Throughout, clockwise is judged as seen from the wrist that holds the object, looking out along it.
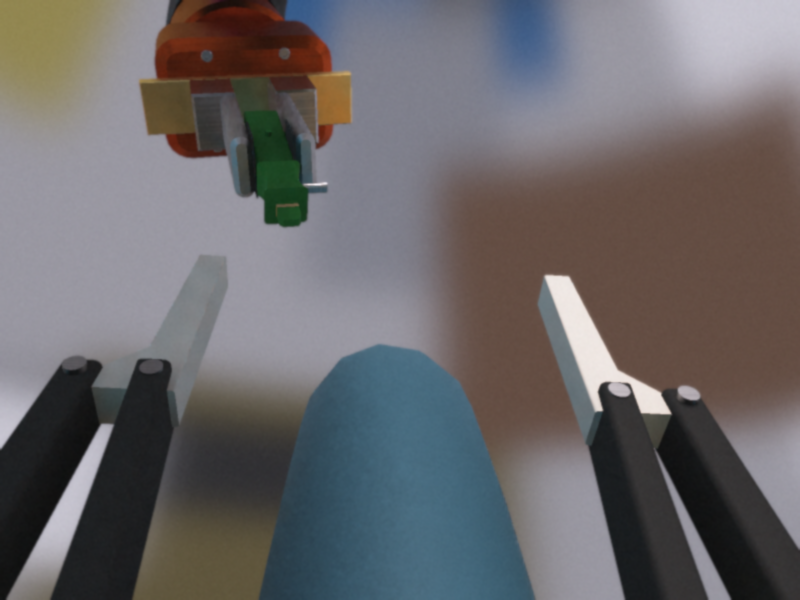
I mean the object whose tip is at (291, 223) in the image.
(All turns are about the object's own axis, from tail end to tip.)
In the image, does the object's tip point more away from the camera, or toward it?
toward
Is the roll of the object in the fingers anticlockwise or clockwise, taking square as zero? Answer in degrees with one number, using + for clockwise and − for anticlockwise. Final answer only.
-3
